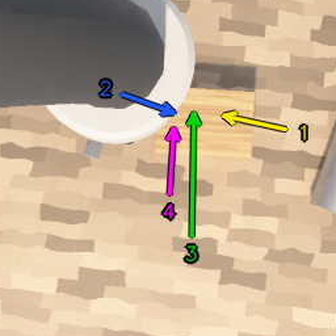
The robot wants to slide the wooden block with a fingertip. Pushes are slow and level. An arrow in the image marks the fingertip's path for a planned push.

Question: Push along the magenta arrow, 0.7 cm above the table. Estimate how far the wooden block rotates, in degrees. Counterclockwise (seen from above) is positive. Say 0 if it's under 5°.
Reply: -38

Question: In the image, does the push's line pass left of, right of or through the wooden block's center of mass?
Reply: Left of it

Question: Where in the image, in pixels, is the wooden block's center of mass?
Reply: (203, 123)

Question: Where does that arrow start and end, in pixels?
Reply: From (169, 193) to (173, 128)
